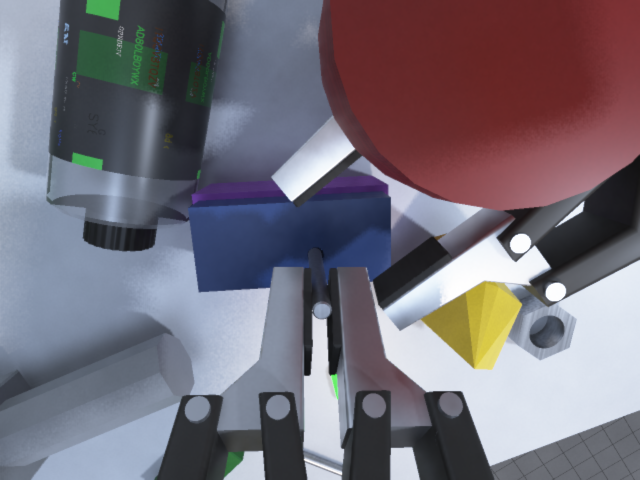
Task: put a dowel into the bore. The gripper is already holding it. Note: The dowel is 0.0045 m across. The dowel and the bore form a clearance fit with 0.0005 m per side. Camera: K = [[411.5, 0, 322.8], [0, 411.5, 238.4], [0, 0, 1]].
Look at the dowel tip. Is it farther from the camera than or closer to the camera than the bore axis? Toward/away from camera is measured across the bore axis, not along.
Closer
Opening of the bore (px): (315, 255)
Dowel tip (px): (314, 254)
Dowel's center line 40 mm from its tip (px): (320, 301)
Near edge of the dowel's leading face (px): (313, 247)
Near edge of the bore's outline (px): (314, 247)
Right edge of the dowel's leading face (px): (321, 253)
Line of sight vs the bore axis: 16.7°
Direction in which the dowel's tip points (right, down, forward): [-0.06, -0.25, 0.97]
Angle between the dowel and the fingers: 35.8°
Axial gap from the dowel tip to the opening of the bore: 0.2 mm
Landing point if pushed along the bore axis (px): (314, 253)
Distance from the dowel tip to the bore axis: 0.7 mm
